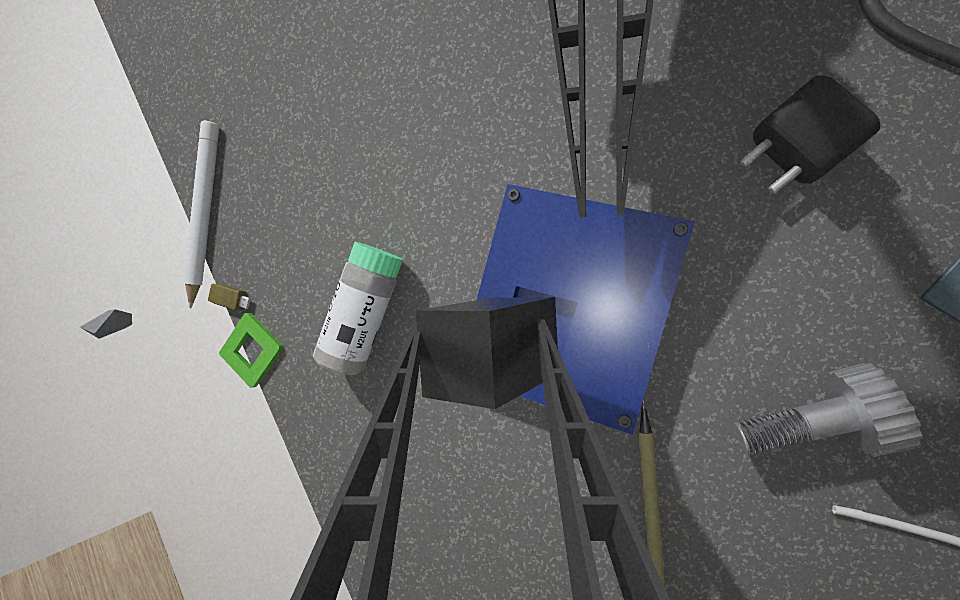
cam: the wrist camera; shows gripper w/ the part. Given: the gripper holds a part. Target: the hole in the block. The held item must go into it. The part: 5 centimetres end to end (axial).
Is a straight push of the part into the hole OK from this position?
Not yet. Tilt the part's back end 18.8 degrees right and 6.8 degrees up in the image, pivoting on its leading end. Roll it 16.5 degrees clockwise, as seen from its back end. Shift the part 2.9 mm up in the image. Then guide it straight in.
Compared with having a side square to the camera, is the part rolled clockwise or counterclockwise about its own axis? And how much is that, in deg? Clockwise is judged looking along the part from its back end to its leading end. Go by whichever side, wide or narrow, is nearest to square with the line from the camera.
clockwise, 17.9 degrees
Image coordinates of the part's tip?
(523, 334)
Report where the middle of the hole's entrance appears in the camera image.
(537, 324)
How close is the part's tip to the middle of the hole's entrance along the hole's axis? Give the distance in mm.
Can't tell exactly from nearly end-on: about 27 to 52 mm. A look from the side would help.
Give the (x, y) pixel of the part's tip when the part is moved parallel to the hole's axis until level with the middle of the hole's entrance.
(538, 329)
